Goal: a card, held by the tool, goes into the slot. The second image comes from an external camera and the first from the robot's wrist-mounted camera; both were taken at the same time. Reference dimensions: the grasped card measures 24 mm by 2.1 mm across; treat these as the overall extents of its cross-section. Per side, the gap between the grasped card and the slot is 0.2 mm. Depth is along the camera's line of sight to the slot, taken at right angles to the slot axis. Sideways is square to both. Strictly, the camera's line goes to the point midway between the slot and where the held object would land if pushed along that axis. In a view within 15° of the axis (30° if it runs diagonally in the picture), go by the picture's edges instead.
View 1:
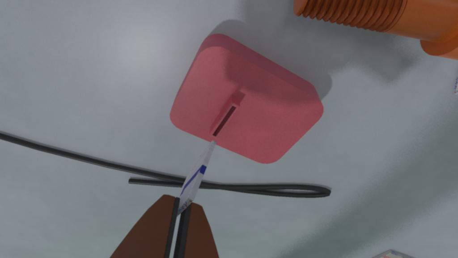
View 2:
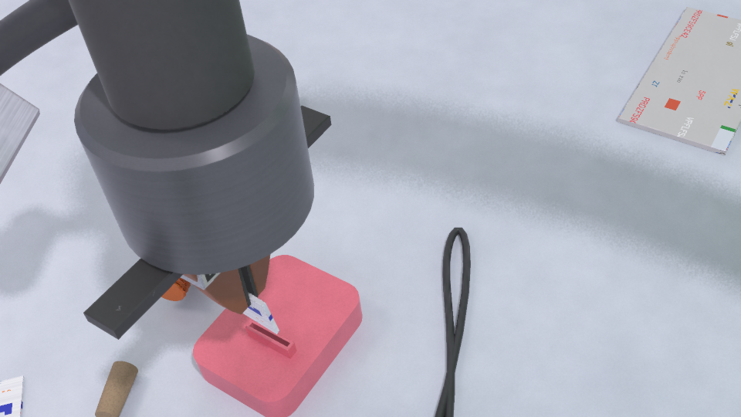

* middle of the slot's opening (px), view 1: (223, 121)
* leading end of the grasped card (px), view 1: (203, 154)
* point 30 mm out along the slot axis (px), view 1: (220, 161)
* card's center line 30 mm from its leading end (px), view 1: (181, 207)
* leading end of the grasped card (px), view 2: (258, 320)
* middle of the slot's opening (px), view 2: (269, 334)
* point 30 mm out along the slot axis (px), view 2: (258, 299)
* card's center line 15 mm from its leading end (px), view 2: (251, 307)
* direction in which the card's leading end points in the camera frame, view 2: [0.09, 0.51, 0.85]
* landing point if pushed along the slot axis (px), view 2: (267, 349)
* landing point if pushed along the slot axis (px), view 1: (208, 122)

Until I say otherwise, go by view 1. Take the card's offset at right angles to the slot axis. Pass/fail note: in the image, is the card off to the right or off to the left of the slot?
Off to the left

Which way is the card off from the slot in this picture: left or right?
left

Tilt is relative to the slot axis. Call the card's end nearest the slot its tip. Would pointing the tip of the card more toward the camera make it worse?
Yes

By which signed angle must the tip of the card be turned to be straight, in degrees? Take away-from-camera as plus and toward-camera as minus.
+2°

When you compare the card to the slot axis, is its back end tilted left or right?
left

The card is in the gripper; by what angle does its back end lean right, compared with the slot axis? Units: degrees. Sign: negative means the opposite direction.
-11

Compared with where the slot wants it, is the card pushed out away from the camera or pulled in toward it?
Pushed out

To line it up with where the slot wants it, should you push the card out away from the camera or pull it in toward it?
Pull in

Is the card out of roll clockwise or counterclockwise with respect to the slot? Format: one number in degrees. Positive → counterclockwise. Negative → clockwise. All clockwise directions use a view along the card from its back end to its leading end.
-1

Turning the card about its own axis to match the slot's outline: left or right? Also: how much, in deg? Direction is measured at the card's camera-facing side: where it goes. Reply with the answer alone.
left, 1°

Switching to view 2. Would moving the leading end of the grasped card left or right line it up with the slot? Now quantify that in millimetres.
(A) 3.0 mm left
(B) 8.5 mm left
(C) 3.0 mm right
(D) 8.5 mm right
C
